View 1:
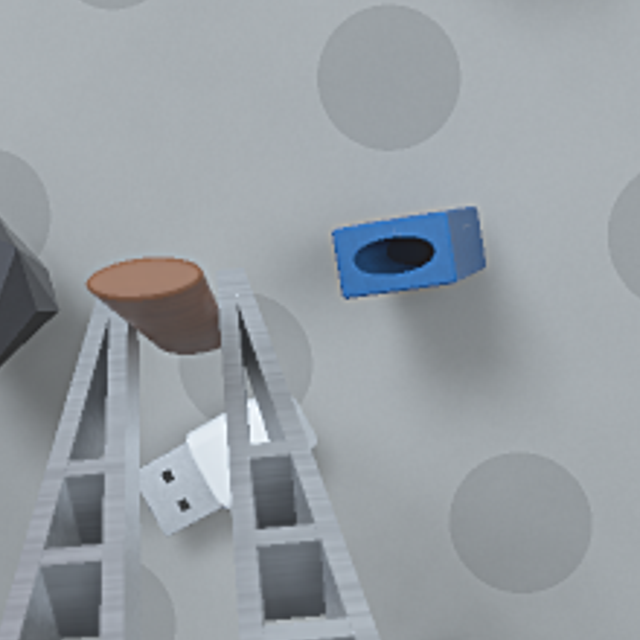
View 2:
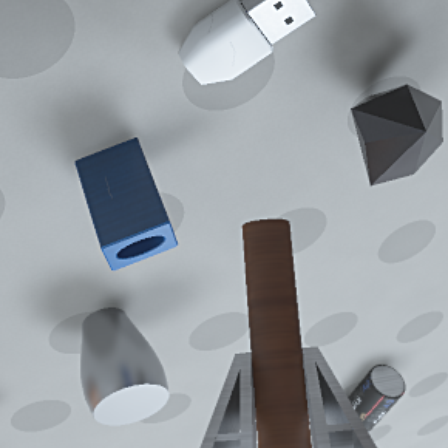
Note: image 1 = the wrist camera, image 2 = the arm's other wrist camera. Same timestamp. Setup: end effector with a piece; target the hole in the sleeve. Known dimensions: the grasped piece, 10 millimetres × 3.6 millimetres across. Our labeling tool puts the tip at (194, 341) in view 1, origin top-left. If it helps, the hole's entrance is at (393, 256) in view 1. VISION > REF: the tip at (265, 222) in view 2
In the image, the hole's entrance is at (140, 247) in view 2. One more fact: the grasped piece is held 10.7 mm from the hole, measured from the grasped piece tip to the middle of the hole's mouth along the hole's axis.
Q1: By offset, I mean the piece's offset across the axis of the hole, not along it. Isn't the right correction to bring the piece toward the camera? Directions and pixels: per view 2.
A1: No

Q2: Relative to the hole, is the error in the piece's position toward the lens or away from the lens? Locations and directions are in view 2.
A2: Toward the lens

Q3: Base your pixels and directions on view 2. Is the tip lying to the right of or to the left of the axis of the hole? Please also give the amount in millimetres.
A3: 26.8 mm right

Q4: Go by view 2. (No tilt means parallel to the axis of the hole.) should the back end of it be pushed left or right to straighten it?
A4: right

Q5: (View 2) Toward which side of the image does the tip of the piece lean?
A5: Right

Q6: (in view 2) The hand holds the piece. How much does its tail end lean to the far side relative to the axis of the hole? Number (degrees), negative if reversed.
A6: 7.6

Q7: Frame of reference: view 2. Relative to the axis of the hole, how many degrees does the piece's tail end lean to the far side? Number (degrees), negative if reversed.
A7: 7.6
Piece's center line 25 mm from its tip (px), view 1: (182, 326)
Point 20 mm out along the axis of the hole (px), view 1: (359, 266)
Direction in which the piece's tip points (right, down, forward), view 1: [0.07, 0.05, 1.00]
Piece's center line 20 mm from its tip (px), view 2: (273, 311)
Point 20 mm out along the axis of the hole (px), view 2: (167, 320)
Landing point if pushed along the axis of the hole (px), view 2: (247, 186)
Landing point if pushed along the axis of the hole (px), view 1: (219, 332)
